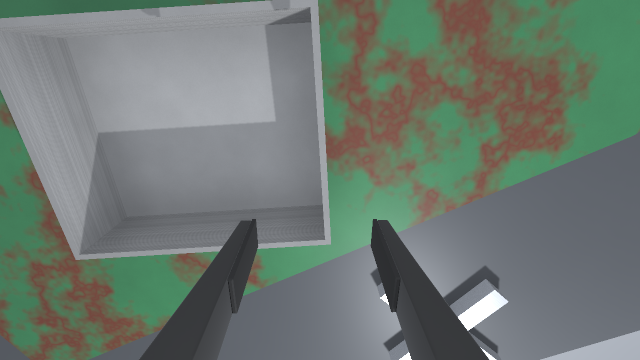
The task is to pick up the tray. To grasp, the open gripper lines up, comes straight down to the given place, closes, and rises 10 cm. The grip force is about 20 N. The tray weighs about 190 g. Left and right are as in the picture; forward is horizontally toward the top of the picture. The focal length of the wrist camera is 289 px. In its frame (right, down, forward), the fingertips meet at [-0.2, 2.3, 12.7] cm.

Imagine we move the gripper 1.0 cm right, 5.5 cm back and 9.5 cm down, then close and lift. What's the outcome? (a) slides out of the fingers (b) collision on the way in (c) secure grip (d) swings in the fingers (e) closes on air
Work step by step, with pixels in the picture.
Open fingertips: [296, 229] and [358, 228]
Their height above the table: 2.0 cm
Way in: a finger hits the tray at [282, 247].
Answer: b

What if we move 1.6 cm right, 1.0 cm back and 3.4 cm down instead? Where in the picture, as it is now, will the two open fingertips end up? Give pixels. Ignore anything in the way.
[298, 215] and [387, 215]

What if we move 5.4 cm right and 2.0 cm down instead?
[372, 210] and [470, 210]
